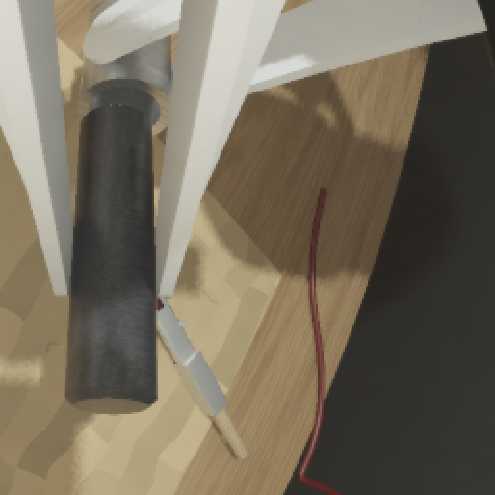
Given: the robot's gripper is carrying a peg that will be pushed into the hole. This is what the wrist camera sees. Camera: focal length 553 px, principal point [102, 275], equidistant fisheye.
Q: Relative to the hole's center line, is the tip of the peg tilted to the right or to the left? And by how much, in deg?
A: 2° left
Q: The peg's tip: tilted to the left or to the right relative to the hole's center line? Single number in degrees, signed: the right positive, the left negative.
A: -2
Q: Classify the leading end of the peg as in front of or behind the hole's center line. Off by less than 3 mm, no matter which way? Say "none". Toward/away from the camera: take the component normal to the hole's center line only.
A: none
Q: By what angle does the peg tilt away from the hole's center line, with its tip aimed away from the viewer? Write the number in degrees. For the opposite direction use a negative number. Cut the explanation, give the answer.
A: 1
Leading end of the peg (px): [116, 124]
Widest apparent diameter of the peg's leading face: 58 px
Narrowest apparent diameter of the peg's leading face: 38 px
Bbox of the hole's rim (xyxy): [89, 86, 160, 133]
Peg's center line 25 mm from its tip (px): [114, 195]
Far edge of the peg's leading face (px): [115, 142]
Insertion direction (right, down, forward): [0.07, -0.90, 0.42]
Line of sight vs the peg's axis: 48°
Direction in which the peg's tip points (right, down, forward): [0.03, -0.90, 0.44]
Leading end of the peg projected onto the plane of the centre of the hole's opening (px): [117, 109]
